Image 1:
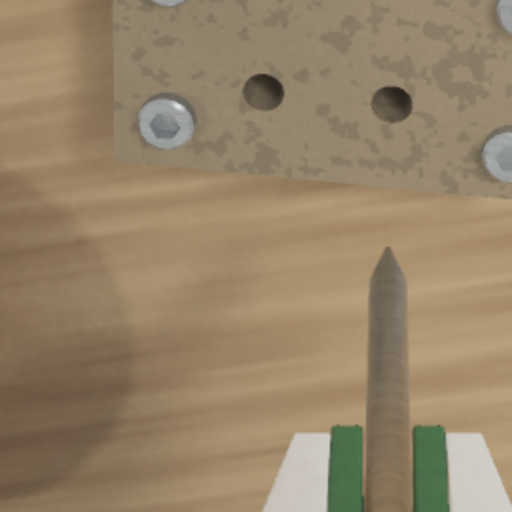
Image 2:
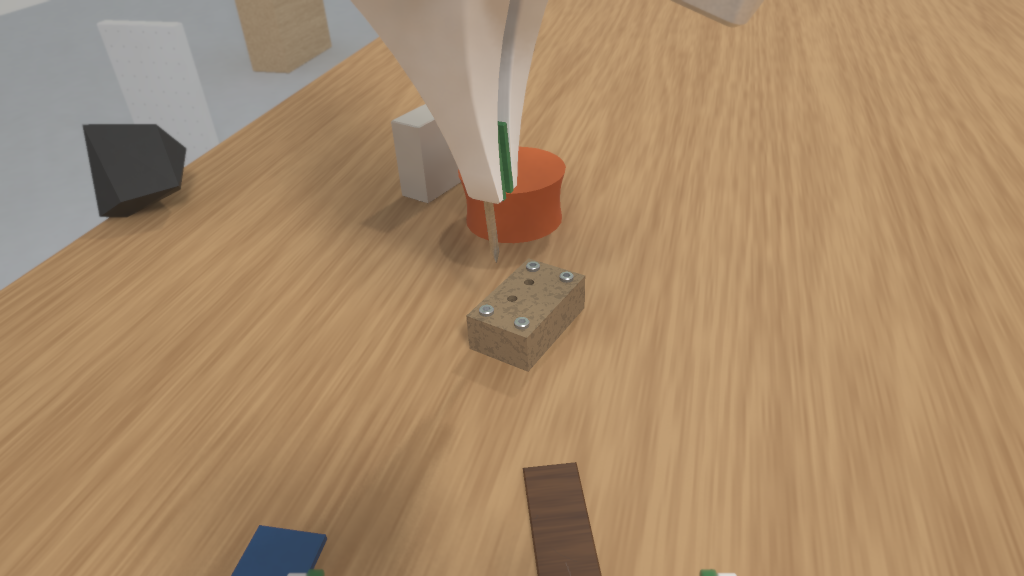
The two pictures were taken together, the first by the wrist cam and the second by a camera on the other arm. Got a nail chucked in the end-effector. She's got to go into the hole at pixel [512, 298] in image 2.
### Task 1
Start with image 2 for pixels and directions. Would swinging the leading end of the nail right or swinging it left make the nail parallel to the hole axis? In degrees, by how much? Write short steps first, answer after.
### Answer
Leading end at (496, 262)
20 mm back along its center line: (490, 217)
If it were straight, that would be at (493, 215)
The difference has a component of 2.9 px left
At about 2.81 px/mm, that's 2.9 / 2.81 = 1.0 mm
Its tail end leans asin(1.0 / 20) = 3° that way, so its leading end points right
Final answer: left, 3°

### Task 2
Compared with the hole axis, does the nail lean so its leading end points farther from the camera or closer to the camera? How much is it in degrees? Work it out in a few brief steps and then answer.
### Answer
If it were straight, the nail would be seen about 57° from end-on
It's seen about 54° from end-on
Its tail end leans 57 - 54 = 3° closer to the camera, so its leading end points farther from the camera
Final answer: farther, 3°

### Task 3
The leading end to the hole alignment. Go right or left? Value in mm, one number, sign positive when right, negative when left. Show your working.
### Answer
Leading end at (496, 262), hole at (512, 298)
Gap along the axis ≈ 15.4 mm
Pushed straight in, it lands at (498, 296)
Its miss has a component of 13.4 px left
Scale that way ≈ 2.6 px/mm
Offset = 13.4 / 2.6 = 5.2 mm
Final answer: 5.2

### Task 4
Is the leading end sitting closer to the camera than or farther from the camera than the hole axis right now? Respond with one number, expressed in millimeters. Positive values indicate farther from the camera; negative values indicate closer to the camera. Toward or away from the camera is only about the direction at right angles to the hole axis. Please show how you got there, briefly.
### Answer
Image 2: leading end at (496, 262), hole at (512, 298)
Image 1: leading end at (388, 248), hole at (391, 104)
Let g be the gap along the axis, d the offset away from image 2's camera, and s the offset to the right in image 2
s ≈ -5.1 mm
In image 2 it looks 13.7 mm out along the axis: 0.81 g + 0.59 d + 0.01 s = 13.7
In image 1 it looks 1.4 mm across the axis (right is positive): -0.79 d - 0.62 s = 1.4
Solving: g = 15.4 mm, d = 2.2 mm
Final answer: 2.2
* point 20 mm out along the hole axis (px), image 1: (375, 224)
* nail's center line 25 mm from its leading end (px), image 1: (388, 463)
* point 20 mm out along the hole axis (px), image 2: (509, 254)
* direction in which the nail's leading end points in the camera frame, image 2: [0.09, 0.78, 0.62]
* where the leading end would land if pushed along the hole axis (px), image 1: (399, 154)
